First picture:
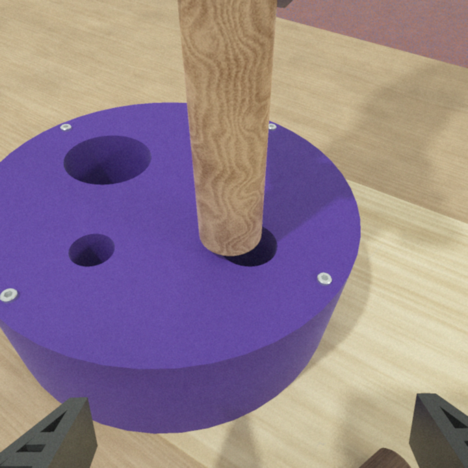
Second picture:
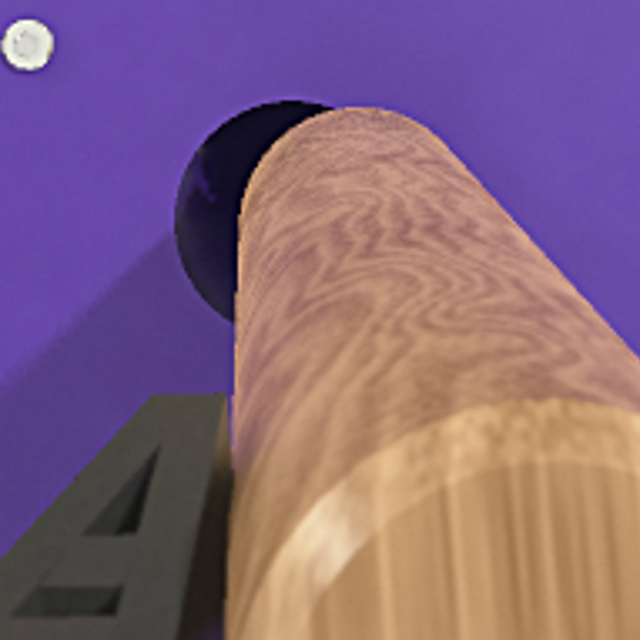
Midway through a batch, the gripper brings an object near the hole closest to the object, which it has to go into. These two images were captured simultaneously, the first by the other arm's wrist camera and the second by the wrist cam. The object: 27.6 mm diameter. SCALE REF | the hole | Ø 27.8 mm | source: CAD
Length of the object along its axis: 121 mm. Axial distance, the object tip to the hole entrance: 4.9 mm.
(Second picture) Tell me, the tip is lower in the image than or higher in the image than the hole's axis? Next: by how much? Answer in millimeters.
Higher, 0.1 mm
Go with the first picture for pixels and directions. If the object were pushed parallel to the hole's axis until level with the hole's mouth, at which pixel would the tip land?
[229, 243]
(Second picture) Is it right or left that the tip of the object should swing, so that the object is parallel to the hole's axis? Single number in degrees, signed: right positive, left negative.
+4
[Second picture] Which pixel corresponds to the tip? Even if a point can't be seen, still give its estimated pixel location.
[357, 224]
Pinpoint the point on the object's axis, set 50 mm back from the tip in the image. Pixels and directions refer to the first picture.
[229, 137]
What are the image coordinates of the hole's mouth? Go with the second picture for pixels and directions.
[290, 218]
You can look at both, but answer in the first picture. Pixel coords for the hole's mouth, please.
[247, 243]
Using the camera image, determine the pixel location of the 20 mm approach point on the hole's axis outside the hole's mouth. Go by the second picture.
[281, 252]
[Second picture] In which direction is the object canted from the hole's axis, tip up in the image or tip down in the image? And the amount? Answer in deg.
0°
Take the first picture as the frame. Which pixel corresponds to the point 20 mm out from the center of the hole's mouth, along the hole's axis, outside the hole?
[251, 210]
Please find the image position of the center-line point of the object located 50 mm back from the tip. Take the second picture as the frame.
[395, 331]
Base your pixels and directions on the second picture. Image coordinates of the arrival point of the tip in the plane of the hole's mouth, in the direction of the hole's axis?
[357, 217]
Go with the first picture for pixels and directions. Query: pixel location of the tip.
[230, 235]
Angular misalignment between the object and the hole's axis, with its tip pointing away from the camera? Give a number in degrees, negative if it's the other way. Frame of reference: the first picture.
+1
